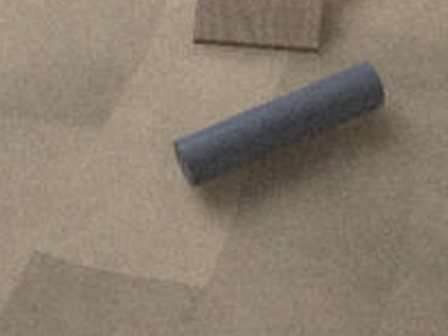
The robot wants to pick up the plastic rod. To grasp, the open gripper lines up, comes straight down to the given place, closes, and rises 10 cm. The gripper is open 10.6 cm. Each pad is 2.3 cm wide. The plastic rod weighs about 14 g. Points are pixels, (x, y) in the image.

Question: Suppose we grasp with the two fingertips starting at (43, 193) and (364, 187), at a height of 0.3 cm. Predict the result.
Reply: It slips out as the fingers close.
